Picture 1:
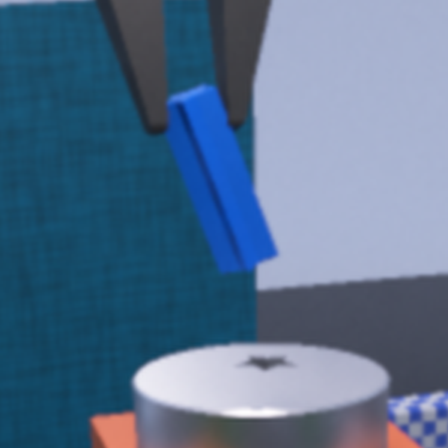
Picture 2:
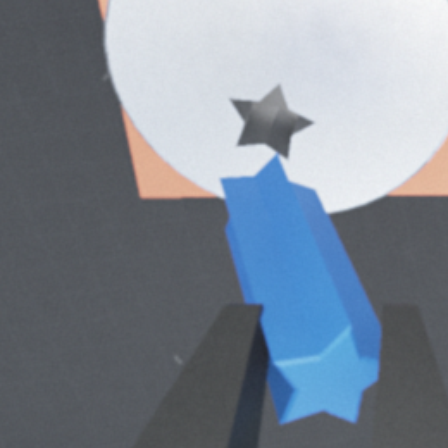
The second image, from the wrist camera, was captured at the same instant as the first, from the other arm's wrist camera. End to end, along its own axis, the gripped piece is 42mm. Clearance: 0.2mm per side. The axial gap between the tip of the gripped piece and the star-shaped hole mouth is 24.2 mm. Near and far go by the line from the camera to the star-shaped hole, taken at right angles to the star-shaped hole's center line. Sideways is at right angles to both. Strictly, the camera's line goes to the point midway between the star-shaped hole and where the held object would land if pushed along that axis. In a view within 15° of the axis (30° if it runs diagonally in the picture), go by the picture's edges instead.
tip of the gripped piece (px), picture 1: (251, 262)
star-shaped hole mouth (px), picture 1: (266, 362)
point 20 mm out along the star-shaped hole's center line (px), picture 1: (265, 279)
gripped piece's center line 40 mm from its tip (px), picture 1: (189, 103)
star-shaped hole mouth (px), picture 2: (269, 122)
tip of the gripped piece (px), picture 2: (264, 196)
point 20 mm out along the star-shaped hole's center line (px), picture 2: (246, 181)
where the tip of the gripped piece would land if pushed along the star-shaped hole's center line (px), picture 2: (289, 123)
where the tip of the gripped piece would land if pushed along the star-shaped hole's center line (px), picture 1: (252, 363)
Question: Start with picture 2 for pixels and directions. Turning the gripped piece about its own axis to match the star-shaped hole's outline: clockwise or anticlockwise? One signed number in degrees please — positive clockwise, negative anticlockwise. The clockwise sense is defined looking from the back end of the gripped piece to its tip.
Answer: -1
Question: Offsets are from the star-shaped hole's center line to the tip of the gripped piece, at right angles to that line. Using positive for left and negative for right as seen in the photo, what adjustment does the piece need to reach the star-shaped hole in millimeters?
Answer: +3.2 mm
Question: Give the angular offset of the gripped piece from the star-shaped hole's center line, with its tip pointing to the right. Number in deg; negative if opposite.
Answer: -18
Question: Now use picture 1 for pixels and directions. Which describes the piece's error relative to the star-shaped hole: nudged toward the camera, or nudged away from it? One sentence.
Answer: It's nudged toward the camera.
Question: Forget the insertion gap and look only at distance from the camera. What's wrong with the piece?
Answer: Too close to the camera.
